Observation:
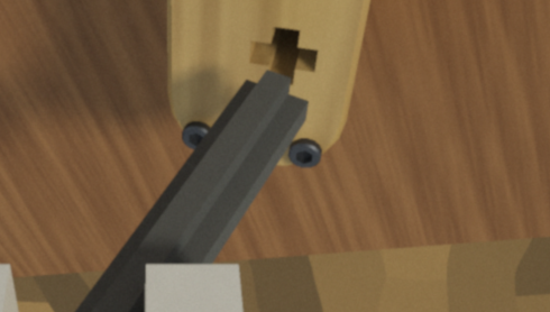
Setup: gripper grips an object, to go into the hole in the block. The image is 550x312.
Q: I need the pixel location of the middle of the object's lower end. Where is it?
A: [277, 97]
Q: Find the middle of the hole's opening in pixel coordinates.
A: [283, 56]
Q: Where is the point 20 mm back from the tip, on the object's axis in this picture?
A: [212, 191]
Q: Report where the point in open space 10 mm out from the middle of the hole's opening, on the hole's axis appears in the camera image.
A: [271, 98]
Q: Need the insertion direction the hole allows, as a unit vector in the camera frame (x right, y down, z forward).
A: [0.25, -0.74, 0.62]
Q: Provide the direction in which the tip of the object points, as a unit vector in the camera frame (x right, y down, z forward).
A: [0.50, -0.70, 0.51]
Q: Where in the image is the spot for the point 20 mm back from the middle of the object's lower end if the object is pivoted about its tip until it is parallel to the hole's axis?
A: [252, 195]
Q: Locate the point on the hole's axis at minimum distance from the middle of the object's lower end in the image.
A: [272, 96]
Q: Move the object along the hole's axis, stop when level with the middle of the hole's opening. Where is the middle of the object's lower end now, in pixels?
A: [288, 57]
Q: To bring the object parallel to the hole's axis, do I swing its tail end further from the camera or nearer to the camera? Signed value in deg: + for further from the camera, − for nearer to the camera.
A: -5
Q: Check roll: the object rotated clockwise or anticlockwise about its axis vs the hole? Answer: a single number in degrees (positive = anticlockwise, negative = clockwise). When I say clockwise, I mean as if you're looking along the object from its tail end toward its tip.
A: -1
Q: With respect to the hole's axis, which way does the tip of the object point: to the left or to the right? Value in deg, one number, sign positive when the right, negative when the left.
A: 15
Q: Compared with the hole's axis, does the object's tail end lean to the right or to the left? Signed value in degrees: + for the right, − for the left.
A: -15
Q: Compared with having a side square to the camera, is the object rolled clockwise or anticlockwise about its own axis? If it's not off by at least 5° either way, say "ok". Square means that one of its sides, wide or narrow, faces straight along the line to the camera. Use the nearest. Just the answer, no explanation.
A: Anticlockwise
